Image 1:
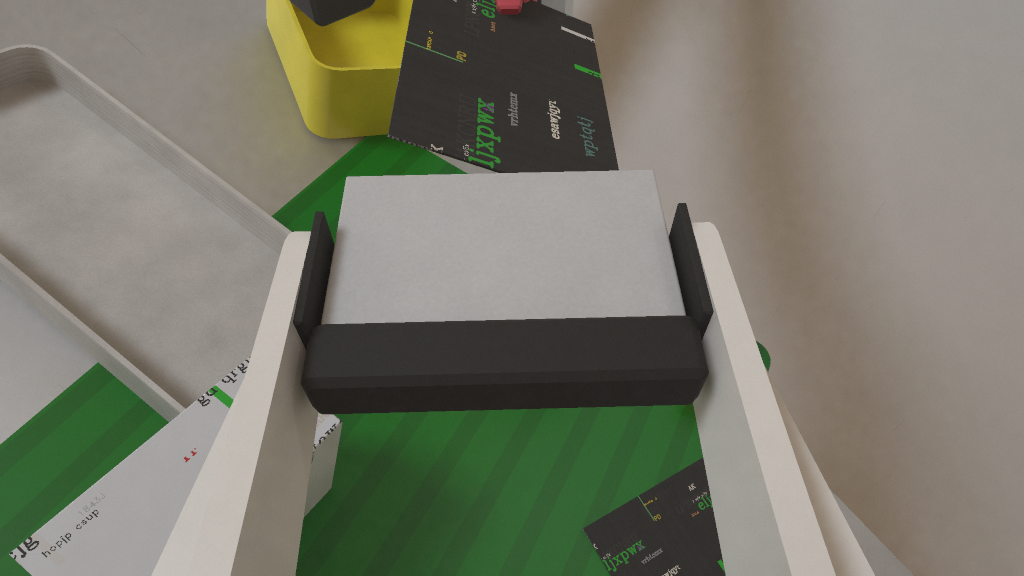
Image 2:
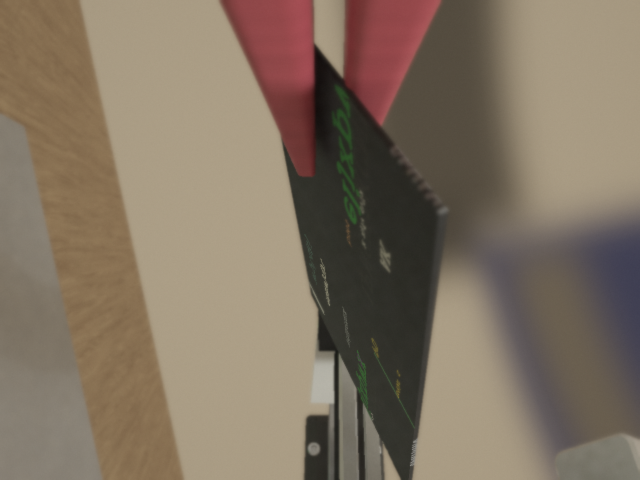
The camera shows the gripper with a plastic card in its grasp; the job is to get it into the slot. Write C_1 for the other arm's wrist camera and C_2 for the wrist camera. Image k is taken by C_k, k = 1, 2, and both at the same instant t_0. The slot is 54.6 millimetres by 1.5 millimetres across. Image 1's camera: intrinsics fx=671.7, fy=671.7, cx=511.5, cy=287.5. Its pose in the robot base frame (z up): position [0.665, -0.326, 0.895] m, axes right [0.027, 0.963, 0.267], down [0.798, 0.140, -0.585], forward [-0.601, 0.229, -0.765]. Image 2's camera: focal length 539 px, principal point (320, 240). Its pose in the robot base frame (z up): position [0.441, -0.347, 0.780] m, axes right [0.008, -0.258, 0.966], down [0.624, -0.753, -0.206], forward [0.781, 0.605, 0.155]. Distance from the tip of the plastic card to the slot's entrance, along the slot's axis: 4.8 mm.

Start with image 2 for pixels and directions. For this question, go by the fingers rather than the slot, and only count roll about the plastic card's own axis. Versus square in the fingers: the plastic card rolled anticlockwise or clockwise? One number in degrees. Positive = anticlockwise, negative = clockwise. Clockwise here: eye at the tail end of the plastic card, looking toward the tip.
23
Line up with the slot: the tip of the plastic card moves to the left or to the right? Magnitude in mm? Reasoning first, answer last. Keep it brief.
Tip at (354, 380), slot at (359, 399)
Gap along the axis ≈ 4.8 mm
Pushed straight in, it lands at (353, 389)
Its miss has a component of 7.4 px to the left
Scale that way ≈ 4.15 px/mm
Offset = 7.4 / 4.15 = 1.8 mm
Final answer: Right, 1.8 mm
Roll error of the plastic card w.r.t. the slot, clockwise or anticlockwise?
Anticlockwise
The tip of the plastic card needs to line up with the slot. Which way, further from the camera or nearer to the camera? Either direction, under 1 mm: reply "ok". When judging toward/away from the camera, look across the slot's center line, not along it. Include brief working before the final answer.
Image 2: tip at (354, 380), slot at (359, 399)
Image 1: tip at (513, 176), slot at (500, 188)
Let g be the gap along the axis, d the offset away from image 2's camera, and s the offset to the right in image 2
s ≈ -1.8 mm
In image 2 it looks 4.1 mm out along the axis: 0.38 g + 0.92 d + 0.02 s = 4.1
In image 1 it looks 2.4 mm out along the axis: 0.7 g + 0.1 d + 0.71 s = 2.4
Solving: g = 4.9 mm, d = 2.5 mm
Final answer: Nearer
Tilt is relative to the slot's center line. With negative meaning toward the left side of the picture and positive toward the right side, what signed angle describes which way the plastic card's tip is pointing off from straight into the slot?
+5°
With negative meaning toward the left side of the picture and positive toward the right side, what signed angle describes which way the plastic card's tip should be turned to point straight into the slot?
-5°
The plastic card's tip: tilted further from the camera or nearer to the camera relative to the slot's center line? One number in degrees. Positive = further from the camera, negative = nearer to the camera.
0
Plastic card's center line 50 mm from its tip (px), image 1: (510, 54)
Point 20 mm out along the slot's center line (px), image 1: (499, 124)
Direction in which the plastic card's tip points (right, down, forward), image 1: [0.01, 0.74, -0.67]
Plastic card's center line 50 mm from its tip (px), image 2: (341, 250)
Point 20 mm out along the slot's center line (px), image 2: (364, 362)
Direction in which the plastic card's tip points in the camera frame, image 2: [0.09, 0.63, 0.77]
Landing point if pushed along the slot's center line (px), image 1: (514, 193)
